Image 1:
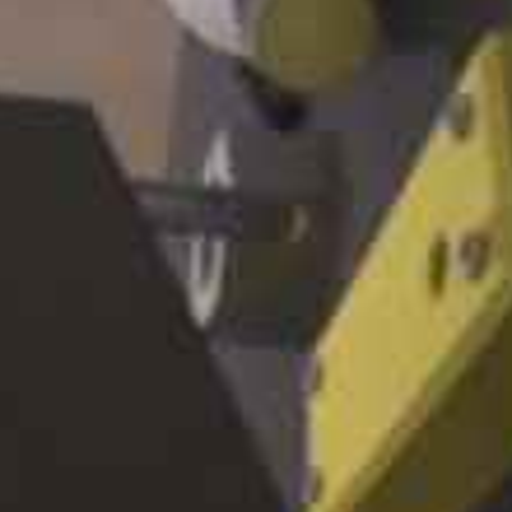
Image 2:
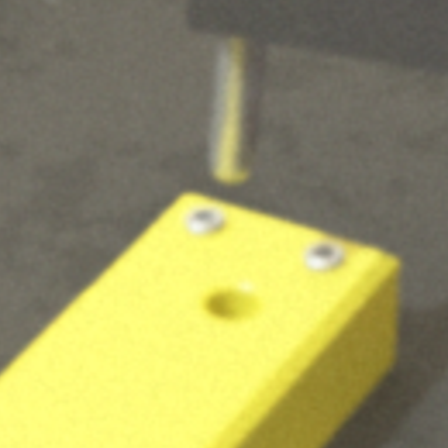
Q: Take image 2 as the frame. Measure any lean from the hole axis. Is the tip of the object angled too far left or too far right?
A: Too far left
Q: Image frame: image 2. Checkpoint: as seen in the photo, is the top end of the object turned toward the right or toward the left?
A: right
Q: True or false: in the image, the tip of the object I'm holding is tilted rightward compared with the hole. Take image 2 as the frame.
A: False
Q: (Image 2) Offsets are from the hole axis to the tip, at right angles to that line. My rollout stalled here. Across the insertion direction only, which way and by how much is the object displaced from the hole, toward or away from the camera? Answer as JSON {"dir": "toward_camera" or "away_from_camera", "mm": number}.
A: {"dir": "away_from_camera", "mm": 3}
